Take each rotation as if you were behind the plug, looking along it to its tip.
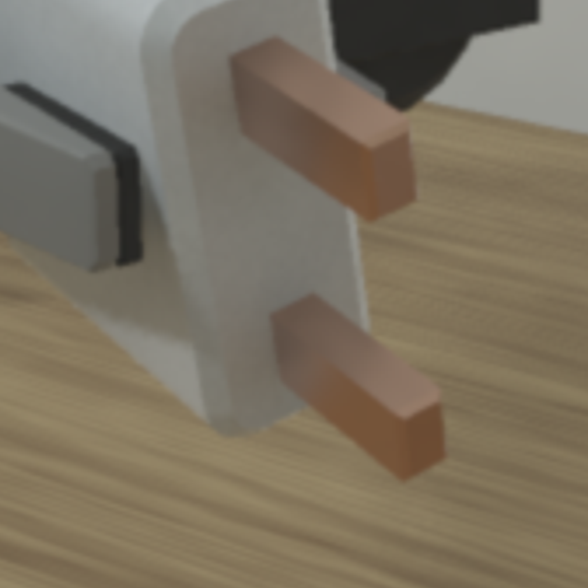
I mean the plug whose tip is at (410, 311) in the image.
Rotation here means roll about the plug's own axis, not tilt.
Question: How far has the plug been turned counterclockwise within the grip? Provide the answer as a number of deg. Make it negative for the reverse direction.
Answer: -12
